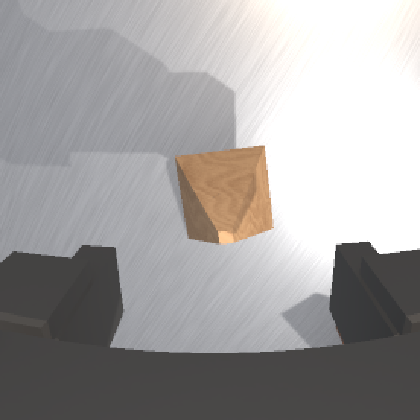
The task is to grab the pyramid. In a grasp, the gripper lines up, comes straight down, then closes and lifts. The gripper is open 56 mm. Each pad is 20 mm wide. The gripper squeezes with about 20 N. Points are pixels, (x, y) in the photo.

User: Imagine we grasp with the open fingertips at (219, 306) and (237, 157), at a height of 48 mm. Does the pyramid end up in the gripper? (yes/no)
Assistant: no
